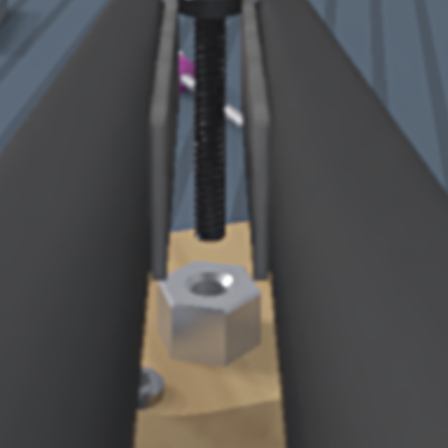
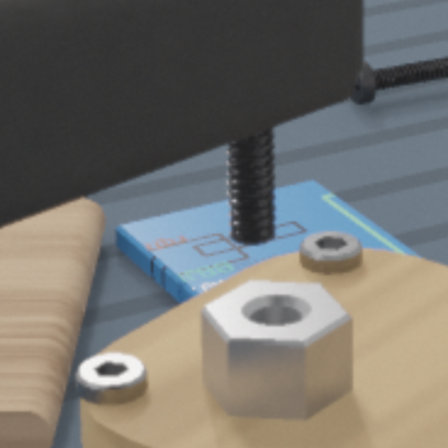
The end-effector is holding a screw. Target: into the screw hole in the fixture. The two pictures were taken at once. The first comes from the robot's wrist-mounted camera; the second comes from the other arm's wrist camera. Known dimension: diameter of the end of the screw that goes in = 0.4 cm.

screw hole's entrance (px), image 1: [209, 283]
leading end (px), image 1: [210, 236]
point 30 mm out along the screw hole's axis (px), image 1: [209, 46]
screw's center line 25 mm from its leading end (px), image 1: [210, 31]
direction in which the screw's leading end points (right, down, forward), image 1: [0.00, 0.97, 0.25]
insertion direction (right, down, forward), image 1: [0.00, 0.97, 0.25]
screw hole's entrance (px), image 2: [276, 309]
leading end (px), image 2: [252, 236]
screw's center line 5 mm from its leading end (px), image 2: [251, 181]
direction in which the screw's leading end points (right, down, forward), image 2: [0.00, 0.93, 0.36]
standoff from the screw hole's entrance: 7.5 mm
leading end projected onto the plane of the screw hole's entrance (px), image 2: [254, 317]
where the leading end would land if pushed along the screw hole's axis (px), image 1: [210, 293]
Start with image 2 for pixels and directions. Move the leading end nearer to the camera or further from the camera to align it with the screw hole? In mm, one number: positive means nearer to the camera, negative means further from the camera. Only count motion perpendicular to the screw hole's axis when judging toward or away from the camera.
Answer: -1.4
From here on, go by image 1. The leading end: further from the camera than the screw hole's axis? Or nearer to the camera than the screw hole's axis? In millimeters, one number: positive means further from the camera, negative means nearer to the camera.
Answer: -2.3
